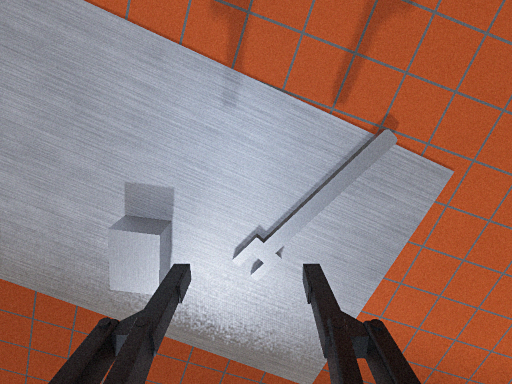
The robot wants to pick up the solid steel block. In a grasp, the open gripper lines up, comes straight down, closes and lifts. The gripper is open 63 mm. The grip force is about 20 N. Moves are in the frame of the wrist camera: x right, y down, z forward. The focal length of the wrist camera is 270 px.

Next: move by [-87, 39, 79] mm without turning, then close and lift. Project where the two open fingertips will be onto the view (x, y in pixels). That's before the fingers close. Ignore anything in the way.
[111, 289] and [184, 290]

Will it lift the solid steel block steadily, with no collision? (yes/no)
no
